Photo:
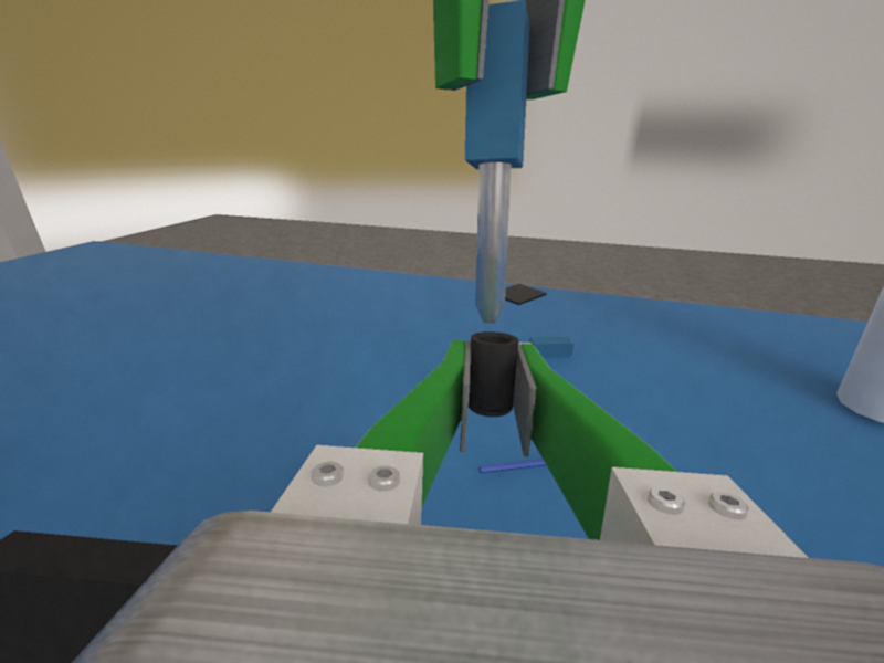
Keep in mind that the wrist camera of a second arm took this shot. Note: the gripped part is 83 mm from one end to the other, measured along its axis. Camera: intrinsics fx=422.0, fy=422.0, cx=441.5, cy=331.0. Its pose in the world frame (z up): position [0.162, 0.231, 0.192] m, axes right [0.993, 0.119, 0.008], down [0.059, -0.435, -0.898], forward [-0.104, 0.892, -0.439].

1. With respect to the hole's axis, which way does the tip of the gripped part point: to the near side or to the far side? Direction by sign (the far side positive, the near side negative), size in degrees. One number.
-2.8
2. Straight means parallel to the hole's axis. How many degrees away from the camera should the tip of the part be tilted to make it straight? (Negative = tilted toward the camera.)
2.8°
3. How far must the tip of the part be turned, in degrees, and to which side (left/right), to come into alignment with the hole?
1.9 degrees, left
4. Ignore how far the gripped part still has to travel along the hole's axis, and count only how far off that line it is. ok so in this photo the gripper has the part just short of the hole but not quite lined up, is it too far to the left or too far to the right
too far to the left
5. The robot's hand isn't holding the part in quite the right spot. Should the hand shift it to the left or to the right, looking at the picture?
It should shift it to the right.
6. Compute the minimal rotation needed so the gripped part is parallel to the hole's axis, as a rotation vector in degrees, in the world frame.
[3, 2, 0]
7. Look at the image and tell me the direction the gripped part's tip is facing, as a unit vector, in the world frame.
[0.02, -0.24, -0.97]
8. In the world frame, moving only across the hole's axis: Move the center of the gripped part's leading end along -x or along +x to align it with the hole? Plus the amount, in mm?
+x, 2 mm
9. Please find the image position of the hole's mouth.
(494, 337)
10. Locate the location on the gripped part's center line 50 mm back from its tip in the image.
(495, 148)
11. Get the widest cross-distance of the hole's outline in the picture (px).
33 px
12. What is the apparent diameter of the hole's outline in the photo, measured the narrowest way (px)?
9 px
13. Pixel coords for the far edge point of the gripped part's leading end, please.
(489, 320)
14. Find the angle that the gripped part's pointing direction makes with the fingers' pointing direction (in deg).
9.3 degrees
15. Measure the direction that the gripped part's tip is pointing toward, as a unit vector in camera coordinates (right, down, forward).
[-0.01, 0.98, 0.21]
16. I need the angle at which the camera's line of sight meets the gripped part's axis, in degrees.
79.2 degrees
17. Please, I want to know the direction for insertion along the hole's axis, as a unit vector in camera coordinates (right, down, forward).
[-0.04, 0.96, 0.26]
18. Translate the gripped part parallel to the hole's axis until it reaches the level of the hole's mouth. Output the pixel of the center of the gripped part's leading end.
(488, 339)
